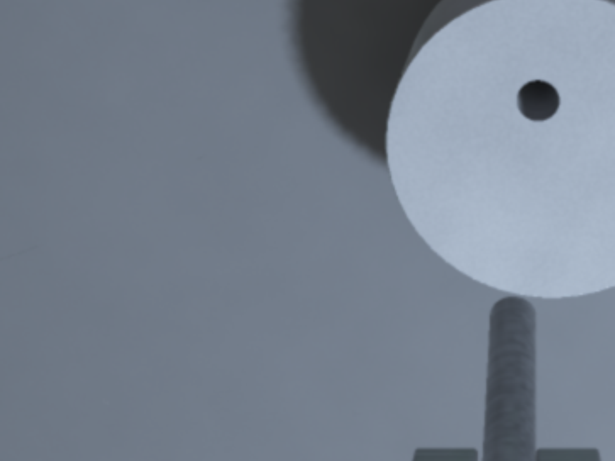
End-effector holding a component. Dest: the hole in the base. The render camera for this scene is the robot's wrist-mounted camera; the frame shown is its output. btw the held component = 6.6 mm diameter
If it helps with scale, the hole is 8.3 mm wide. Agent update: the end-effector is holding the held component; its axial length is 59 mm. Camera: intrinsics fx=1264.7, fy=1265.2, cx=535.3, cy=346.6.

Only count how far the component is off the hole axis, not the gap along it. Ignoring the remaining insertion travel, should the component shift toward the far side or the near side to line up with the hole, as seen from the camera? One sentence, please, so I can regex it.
It should shift toward the near side.

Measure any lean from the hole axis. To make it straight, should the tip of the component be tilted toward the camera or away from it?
The tip should be tilted 3.4° away from the camera.

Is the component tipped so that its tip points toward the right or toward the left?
Its tip points toward the left.

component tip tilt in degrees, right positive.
-3.0

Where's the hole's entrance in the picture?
(538, 100)

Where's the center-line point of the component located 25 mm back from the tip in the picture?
(510, 426)

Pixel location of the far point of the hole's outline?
(535, 121)

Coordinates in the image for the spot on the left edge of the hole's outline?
(516, 98)

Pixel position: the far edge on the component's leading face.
(510, 334)

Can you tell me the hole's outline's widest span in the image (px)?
43 px

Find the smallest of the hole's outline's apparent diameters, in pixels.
41 px

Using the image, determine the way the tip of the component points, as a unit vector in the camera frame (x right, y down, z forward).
[0.00, -0.58, 0.82]

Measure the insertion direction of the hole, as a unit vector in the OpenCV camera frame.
[0.04, -0.52, 0.85]

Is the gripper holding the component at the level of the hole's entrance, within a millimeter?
no

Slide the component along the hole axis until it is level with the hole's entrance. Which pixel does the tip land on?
(536, 121)
